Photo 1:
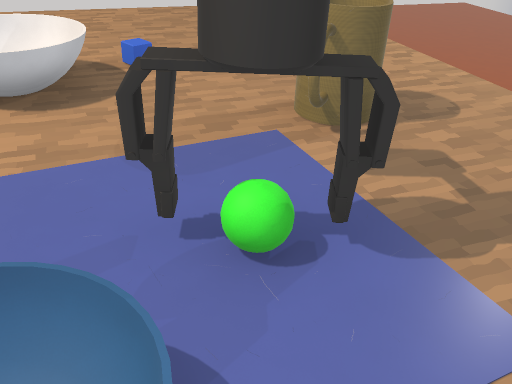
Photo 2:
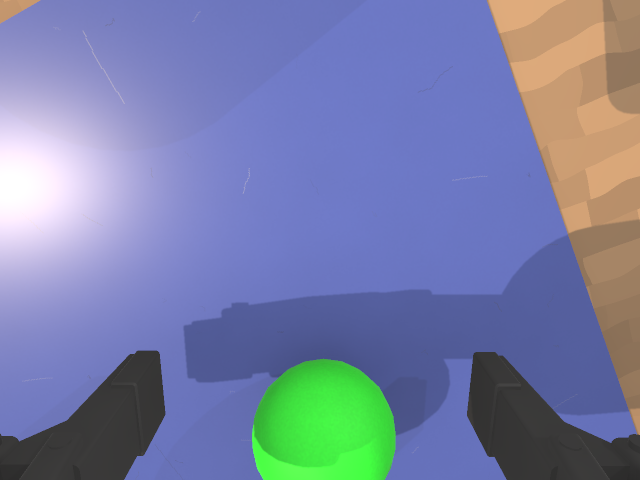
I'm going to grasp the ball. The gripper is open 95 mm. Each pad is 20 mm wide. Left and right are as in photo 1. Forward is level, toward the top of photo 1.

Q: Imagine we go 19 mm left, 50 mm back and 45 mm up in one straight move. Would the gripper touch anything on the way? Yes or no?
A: No
